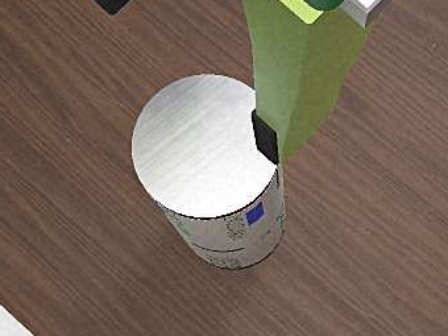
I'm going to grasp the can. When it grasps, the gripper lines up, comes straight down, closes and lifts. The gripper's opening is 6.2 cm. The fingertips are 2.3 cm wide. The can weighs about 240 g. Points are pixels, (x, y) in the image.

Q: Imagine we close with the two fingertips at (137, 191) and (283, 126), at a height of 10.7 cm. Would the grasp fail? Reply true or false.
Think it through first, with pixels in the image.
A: Way in: clear.
The fingers overlap it by 2.7 cm from their tips.
Width at the pads: 5.2 cm
Once gripped, the pads press on it head-on.
Weight: about 240 g
Center of mass: (222, 188), 0.3 cm horizontally from the middle of where it's gripped
The pads can hold that.
Answer: false
